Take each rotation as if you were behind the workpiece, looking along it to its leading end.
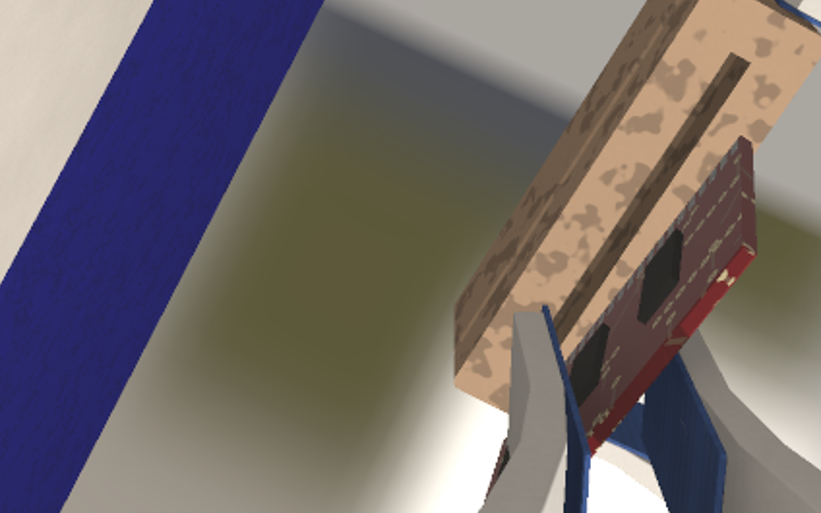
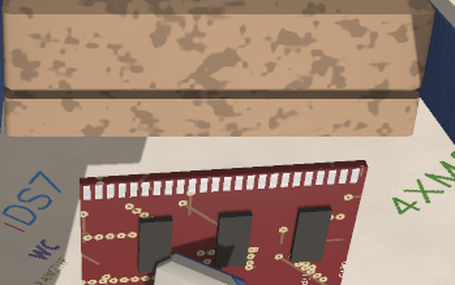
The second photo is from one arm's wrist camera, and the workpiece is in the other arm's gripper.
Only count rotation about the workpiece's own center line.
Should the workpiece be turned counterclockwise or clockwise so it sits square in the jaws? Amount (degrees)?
counterclockwise, 30.8 degrees
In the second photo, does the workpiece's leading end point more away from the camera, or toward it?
toward
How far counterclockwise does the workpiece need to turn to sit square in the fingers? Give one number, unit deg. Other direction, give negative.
+30.8
